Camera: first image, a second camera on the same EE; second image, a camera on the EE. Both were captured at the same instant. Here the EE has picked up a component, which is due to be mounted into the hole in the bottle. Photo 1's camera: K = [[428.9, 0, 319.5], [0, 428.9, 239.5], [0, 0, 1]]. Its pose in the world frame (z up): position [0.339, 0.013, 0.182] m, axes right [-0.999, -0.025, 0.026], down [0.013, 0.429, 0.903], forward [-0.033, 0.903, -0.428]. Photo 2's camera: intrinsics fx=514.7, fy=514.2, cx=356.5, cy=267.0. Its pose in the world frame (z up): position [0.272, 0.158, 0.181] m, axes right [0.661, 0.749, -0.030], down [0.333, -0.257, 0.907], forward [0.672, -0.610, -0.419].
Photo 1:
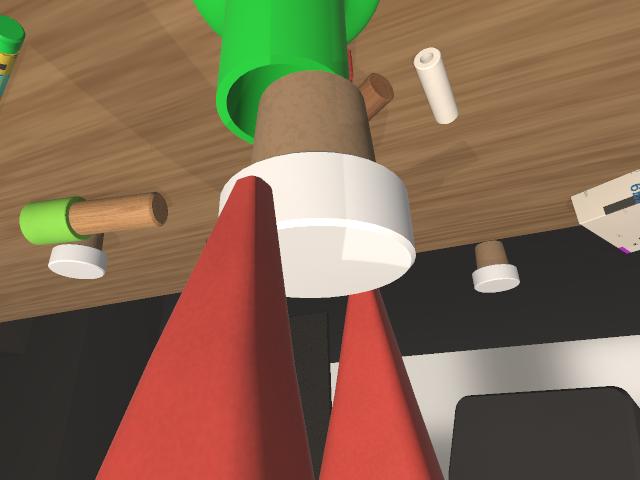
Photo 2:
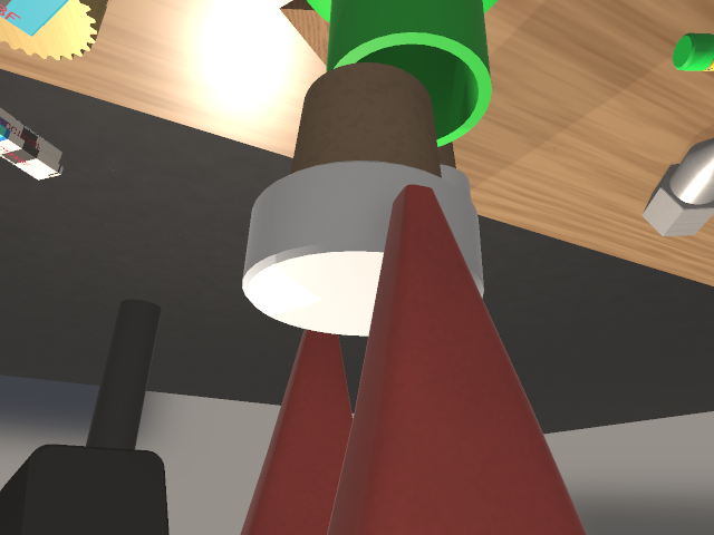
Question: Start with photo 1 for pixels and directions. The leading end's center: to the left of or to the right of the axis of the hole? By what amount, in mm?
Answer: right, 7 mm
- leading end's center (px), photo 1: (312,112)
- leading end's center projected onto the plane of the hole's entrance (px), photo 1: (311,95)
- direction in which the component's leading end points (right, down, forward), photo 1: [-0.03, -0.90, 0.43]
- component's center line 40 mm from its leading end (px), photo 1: (315,252)
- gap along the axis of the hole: 6 mm
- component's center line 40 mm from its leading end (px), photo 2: (362,281)
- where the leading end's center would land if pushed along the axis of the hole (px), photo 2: (368,92)

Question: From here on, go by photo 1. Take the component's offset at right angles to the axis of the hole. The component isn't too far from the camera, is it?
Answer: No, it isn't.
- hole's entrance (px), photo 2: (406,101)
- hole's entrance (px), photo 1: (284,109)
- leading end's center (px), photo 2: (367,112)
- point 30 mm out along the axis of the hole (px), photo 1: (283,203)
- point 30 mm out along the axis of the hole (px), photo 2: (408,216)

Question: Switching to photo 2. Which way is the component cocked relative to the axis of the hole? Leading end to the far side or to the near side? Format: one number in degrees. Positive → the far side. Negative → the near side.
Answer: 0.0

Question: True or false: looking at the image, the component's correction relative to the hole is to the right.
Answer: True
